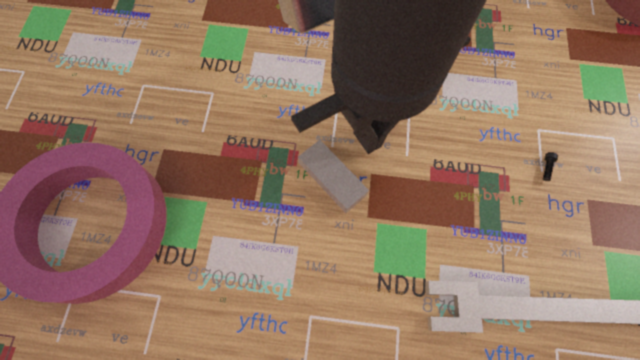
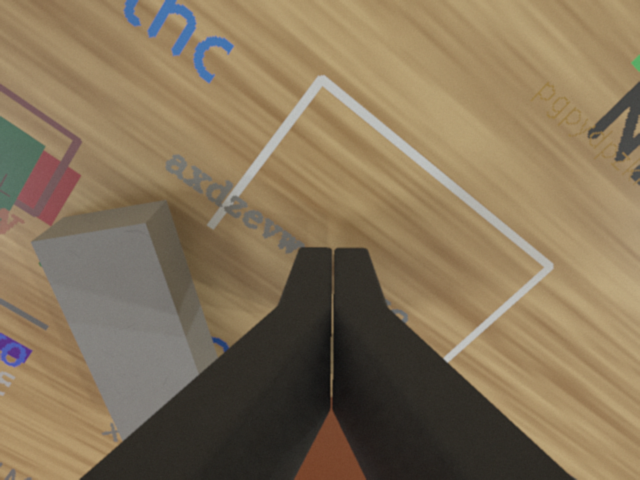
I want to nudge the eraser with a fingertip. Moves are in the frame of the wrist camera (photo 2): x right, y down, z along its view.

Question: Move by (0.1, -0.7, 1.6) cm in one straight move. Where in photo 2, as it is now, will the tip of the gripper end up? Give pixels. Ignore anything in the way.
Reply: (333, 258)

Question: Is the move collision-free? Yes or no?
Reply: No
